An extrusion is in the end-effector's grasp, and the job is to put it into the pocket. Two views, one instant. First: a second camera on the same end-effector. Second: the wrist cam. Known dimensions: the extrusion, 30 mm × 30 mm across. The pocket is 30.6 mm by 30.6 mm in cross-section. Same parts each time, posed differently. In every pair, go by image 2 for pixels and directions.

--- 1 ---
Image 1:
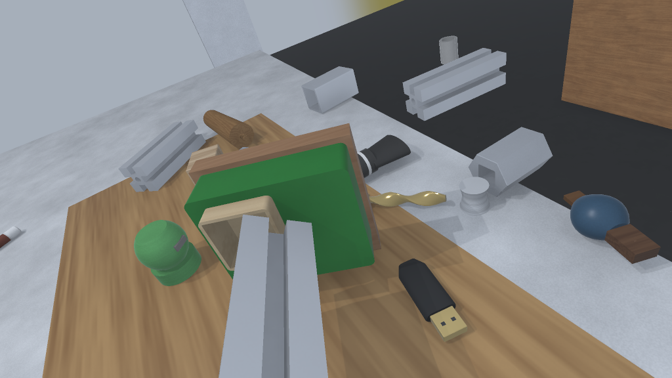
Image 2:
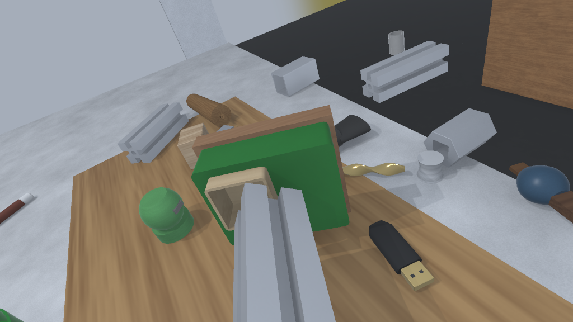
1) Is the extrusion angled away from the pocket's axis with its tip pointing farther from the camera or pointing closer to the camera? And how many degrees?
farther, 3.1°
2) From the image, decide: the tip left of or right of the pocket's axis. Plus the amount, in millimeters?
right, 12.4 mm
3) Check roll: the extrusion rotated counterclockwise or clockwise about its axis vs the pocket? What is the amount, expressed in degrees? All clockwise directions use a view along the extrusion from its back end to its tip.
clockwise, 30.2°
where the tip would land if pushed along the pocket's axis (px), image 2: [267, 203]

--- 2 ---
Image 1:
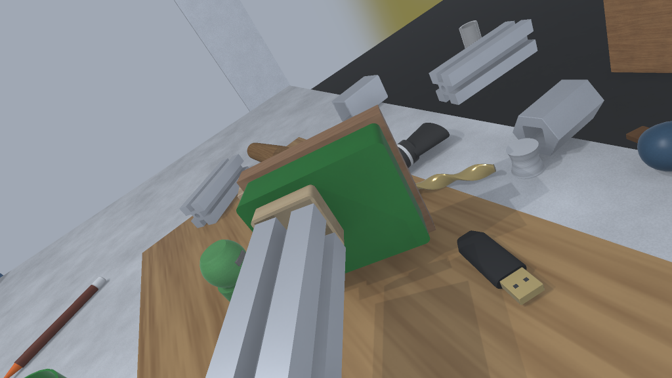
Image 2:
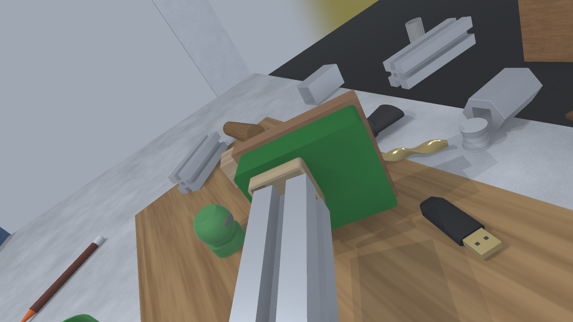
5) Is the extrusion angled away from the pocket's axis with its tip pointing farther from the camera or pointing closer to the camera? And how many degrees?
closer, 6.2°
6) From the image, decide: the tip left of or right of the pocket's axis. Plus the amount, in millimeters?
right, 2.5 mm
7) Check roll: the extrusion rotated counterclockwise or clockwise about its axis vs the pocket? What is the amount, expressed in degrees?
clockwise, 0.7°
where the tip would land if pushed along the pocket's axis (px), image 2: [292, 192]

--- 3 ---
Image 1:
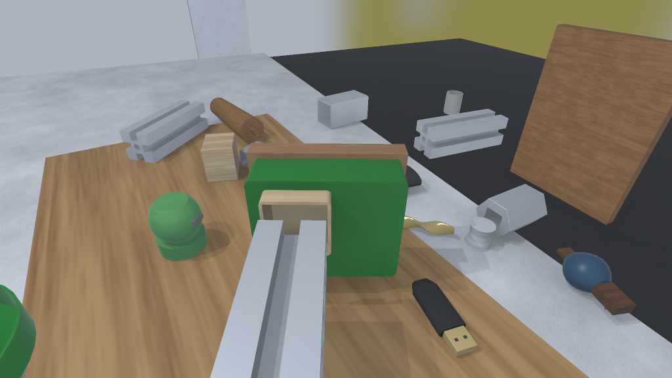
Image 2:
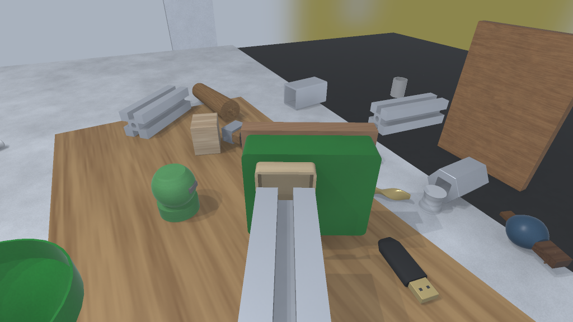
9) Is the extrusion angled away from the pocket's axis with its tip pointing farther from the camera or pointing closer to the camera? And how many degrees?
0.0°
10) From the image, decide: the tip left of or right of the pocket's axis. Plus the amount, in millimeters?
0.0 mm
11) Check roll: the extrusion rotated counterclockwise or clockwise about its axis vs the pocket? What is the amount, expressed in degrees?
0.0°
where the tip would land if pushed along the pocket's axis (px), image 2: [285, 196]
